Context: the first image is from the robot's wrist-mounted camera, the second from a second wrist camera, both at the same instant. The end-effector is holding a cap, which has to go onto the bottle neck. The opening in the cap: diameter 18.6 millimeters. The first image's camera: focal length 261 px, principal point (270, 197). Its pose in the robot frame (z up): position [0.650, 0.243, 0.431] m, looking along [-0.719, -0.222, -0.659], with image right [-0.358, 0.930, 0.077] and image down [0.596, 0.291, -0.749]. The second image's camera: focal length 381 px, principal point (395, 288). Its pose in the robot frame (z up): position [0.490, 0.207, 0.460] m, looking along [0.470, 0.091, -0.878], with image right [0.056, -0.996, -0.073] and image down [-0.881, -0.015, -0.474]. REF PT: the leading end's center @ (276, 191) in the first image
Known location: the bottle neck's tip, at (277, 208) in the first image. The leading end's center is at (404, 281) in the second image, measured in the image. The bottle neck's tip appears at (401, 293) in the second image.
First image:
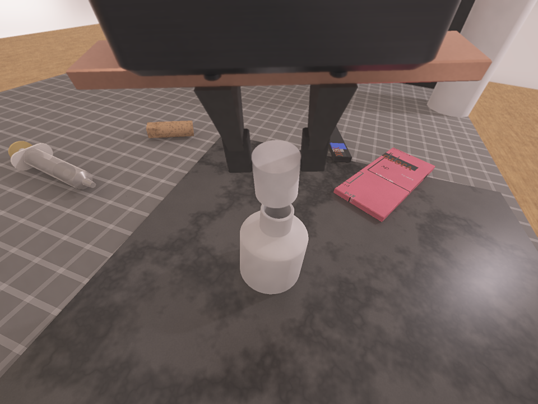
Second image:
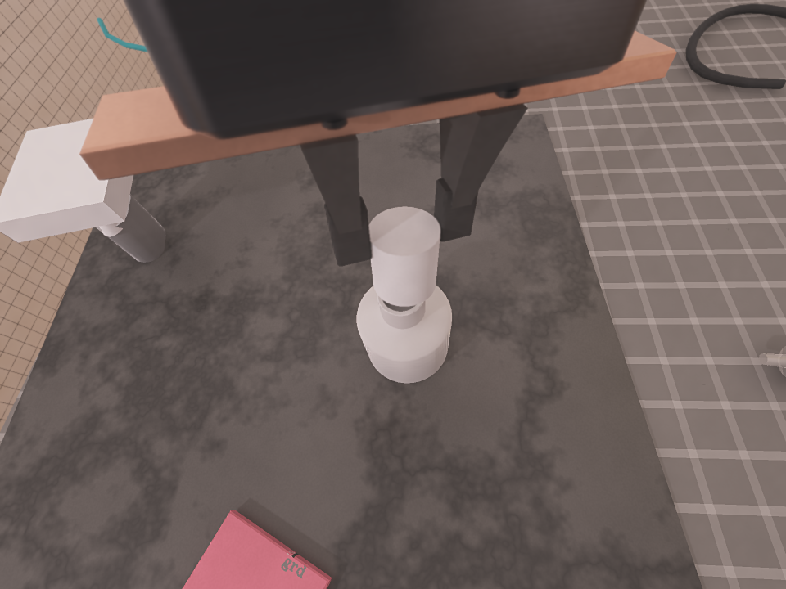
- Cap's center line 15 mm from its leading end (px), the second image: (404, 250)
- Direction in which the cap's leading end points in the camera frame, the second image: [0.03, 0.63, 0.77]
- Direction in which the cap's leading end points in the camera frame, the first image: [0.03, 0.63, 0.77]
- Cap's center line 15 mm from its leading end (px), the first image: (276, 170)
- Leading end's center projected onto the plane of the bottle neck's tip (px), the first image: (274, 206)

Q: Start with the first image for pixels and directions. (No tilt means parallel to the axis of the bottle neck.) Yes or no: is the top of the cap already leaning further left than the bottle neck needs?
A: yes

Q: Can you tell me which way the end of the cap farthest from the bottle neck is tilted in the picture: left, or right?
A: Left
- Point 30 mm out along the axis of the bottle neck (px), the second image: (395, 246)

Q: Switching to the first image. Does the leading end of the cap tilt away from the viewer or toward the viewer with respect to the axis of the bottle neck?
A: Away

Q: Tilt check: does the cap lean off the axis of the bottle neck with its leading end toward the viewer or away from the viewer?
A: Away

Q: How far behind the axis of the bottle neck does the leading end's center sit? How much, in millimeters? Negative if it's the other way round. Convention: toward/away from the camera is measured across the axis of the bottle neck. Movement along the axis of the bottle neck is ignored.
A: 1.3

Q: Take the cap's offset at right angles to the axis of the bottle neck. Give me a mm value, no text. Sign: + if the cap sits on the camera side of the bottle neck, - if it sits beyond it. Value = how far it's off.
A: -1.3

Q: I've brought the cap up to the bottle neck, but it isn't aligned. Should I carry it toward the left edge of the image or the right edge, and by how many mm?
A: The right edge, 1.6 mm

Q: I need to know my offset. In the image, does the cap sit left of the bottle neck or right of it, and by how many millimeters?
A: Left of it, 1.6 mm
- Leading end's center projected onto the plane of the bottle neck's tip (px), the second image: (406, 295)

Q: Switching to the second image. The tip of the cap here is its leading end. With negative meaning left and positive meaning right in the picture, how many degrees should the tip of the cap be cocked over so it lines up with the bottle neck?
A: 4°

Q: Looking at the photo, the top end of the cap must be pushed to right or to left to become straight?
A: left
